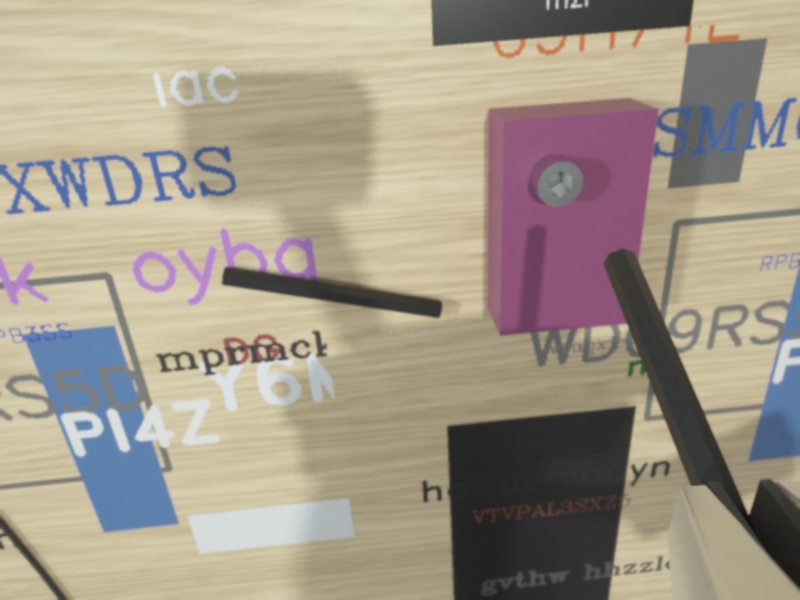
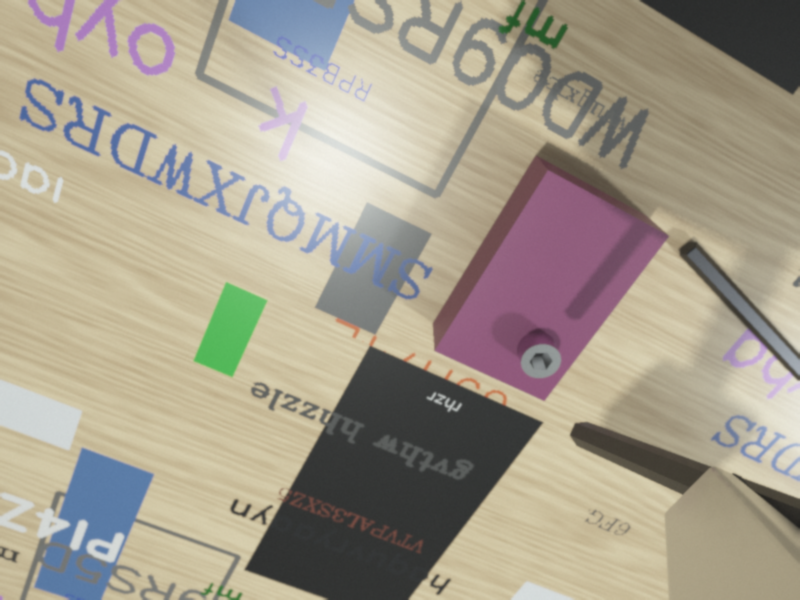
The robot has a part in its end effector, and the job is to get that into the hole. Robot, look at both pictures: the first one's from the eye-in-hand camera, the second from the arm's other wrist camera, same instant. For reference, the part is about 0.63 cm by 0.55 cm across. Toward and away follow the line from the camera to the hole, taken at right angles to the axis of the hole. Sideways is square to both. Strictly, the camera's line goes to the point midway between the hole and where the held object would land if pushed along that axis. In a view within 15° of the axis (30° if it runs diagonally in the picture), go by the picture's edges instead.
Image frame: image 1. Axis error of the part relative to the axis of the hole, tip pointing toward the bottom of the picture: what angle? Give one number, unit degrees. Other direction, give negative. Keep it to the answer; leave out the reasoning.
-29
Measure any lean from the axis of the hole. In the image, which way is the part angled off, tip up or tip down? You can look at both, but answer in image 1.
Tip up
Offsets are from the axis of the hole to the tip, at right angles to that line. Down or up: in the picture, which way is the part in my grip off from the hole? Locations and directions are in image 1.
down
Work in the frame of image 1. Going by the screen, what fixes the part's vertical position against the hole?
Bring it higher
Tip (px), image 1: x=618, y=256
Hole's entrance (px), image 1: x=560, y=184
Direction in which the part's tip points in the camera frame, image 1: [-0.13, -0.83, 0.55]
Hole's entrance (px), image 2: x=541, y=361
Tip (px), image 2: x=581, y=433
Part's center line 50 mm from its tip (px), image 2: x=734, y=496
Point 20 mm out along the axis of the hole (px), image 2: x=555, y=401
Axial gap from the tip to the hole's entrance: 38 mm
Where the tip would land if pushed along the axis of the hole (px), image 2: x=548, y=351
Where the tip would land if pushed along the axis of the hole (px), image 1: x=559, y=199
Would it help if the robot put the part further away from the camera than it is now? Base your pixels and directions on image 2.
Yes
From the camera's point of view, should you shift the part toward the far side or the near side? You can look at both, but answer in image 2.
The far side
